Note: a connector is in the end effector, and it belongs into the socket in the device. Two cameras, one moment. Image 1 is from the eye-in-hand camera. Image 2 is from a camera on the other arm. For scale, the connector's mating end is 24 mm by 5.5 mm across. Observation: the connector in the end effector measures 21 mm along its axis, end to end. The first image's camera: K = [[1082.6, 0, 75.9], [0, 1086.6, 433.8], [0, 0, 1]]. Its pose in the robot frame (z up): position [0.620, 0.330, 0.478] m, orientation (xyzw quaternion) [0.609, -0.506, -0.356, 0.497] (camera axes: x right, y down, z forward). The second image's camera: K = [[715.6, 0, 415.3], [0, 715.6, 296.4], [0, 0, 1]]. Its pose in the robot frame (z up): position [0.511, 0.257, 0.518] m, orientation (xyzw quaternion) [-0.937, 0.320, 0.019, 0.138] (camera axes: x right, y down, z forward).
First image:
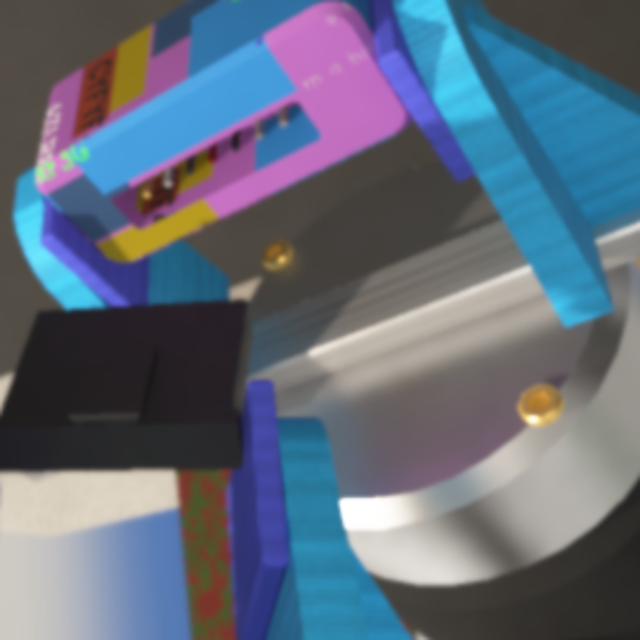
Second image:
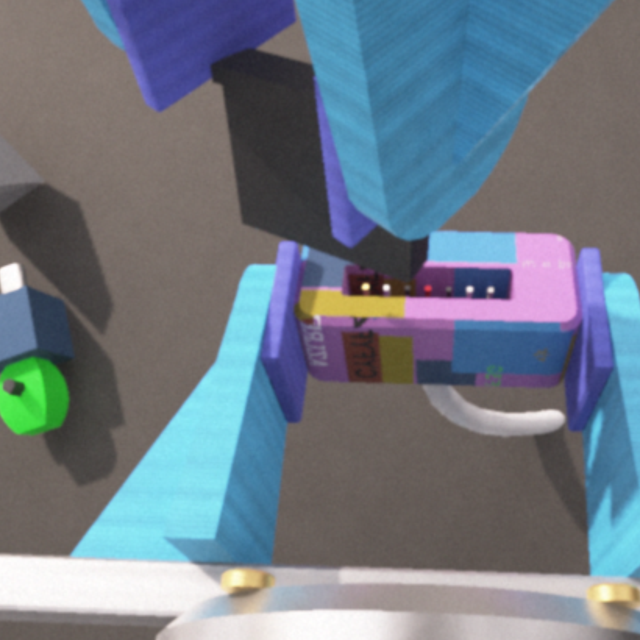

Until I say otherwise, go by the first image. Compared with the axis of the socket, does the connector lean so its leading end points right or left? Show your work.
Leading end at [143, 323]
20 mm back along its center line: [112, 443]
If it were straight, that would be at [129, 469]
The difference has a component of 17.7 px left
At about 9.99 px/mm, that's 17.7 / 9.99 = 1.8 mm
Its rear end leans asin(1.8 / 20) = 5° that way, so its leading end points right
So: Right
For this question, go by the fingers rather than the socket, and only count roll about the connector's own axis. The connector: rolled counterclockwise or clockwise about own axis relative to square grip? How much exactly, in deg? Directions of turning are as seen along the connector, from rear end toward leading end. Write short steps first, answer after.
Across its leading end, its midline runs from [41, 328] to [250, 317]
Square in the fingers, that would run from [39, 312] to [250, 335]
So it's rolled about 11° counterclockwise
So: 11 deg counterclockwise
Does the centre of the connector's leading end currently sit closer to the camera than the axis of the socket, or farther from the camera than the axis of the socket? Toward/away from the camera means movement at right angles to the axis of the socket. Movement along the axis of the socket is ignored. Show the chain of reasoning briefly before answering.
The first image: leading end at [143, 323], socket at [211, 169]
The second image: leading end at [332, 241], socket at [428, 281]
Let g be the gap along the axis, d the offset away from the first image's camera, and s the offset to the right in the first image
s ≈ -6.3 mm
In the first image it looks 16.9 mm out along the axis: 0.64 g + 0.77 d + 0.03 s = 16.9
In the second image it looks 4.8 mm out along the axis: 0.63 g - 0.61 d - 0.49 s = 4.8
Solving: g = 13.4 mm, d = 11.0 mm
So: Farther
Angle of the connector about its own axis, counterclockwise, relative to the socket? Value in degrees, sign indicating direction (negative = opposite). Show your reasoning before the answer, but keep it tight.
Across its leading end, its midline runs from [41, 328] to [250, 317]
Matched to the socket, that would run from [60, 363] to [235, 279]
So it's rolled about 25° clockwise
So: -25
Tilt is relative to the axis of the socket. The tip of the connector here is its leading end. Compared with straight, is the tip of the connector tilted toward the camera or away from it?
The tip is tilted 11° away from the camera.
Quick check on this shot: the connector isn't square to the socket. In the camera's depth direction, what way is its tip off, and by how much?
Away from the camera, 11°
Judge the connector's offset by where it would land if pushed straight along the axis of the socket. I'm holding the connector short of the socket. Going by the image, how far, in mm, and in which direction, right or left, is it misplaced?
6.3 mm, left
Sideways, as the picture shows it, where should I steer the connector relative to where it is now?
Further right
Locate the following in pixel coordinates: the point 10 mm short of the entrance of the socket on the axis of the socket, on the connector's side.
[208, 231]
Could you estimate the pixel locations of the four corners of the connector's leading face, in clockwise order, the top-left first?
[36, 309], [248, 296], [253, 338], [47, 347]
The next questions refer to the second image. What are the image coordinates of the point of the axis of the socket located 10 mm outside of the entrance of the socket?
[428, 234]
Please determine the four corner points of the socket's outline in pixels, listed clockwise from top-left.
[344, 264], [513, 268], [514, 300], [340, 296]
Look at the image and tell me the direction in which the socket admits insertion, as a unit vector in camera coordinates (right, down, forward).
[0.01, 0.61, 0.79]
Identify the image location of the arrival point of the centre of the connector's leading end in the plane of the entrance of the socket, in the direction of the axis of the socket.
[342, 307]
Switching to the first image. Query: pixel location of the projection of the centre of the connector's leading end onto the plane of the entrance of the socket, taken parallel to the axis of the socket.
[151, 240]
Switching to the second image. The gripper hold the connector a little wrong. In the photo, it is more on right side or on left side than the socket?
Left side
